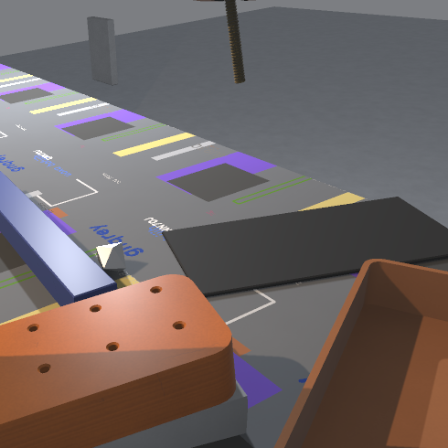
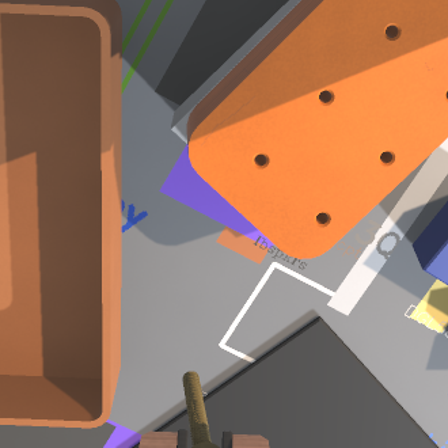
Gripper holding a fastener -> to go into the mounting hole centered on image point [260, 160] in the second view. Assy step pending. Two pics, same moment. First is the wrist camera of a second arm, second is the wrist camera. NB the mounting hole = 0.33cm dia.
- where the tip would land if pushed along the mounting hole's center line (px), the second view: (184, 222)
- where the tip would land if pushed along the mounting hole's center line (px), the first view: (253, 306)
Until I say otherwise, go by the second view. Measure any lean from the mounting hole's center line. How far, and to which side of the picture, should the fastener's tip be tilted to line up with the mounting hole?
4° to the right
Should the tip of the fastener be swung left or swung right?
It should be swung right.
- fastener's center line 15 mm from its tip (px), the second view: (199, 430)
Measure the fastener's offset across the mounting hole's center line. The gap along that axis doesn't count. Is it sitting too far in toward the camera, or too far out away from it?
Too far out away from it
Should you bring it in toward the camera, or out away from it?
In toward the camera
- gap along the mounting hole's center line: 75.1 mm
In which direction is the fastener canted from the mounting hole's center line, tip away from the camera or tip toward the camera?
toward
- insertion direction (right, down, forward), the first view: [0.18, 0.84, 0.52]
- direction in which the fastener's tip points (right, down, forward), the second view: [-0.14, -0.26, 0.95]
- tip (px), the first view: (240, 81)
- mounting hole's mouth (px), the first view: (179, 325)
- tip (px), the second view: (190, 377)
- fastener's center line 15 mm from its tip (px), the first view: (232, 23)
